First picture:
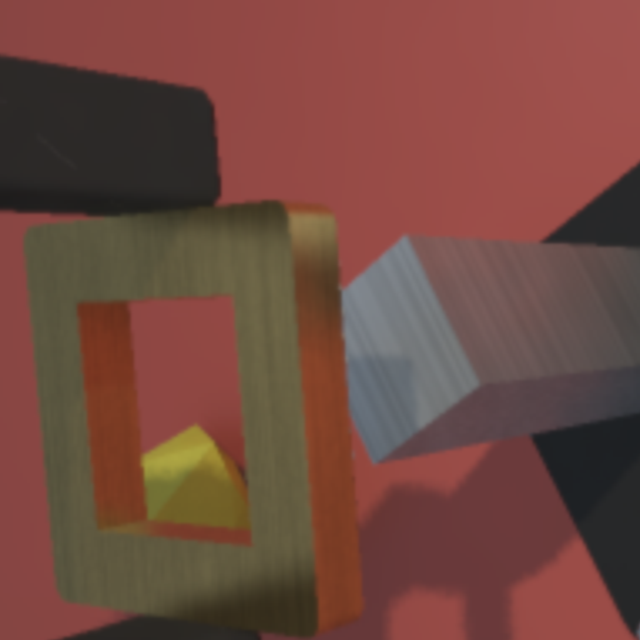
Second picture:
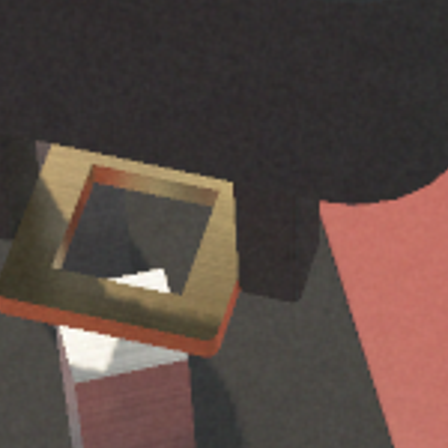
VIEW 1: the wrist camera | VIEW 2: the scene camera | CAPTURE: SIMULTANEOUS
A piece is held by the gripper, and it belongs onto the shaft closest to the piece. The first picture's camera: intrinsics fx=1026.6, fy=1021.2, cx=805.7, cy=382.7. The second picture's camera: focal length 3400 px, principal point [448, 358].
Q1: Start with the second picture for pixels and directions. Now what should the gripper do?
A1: Twist the piece 29° counterclockwise, as seen from its rear end. Shift the piece 4.4 mm left. Then push it straight on.
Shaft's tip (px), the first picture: [389, 352]
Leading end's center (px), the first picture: [211, 413]
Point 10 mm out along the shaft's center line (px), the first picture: [313, 357]
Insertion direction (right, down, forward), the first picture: [0.42, -0.09, 0.90]
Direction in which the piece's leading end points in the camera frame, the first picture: [0.42, -0.09, 0.90]
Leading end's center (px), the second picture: [138, 246]
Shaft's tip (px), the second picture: [119, 325]
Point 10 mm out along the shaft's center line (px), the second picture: [115, 289]
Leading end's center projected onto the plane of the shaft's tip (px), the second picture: [146, 326]
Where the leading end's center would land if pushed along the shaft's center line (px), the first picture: [397, 391]
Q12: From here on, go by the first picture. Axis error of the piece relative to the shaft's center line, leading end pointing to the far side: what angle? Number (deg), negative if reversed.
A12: 0
